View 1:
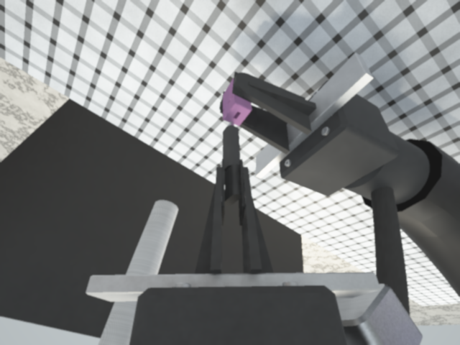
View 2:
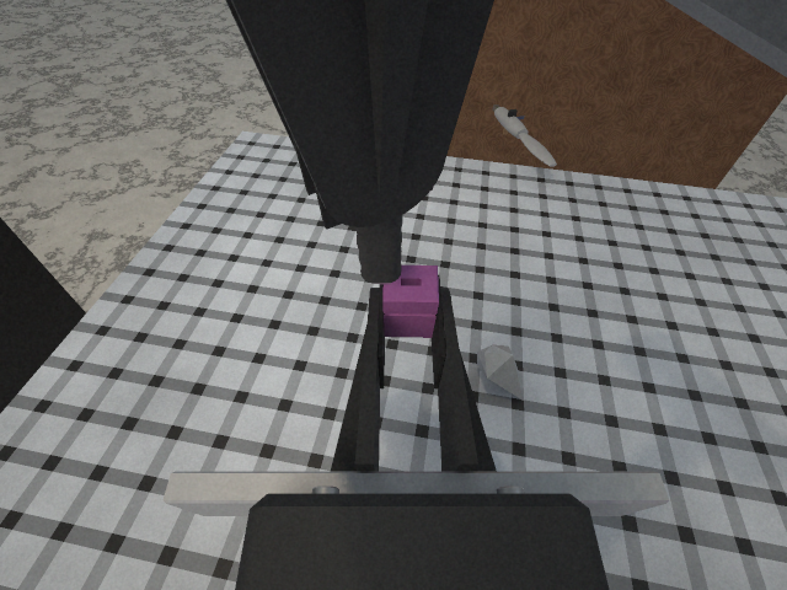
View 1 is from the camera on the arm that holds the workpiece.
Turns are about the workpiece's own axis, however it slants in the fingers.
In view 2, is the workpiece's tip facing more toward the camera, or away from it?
away
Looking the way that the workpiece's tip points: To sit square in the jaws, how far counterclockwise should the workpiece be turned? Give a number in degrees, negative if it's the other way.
28
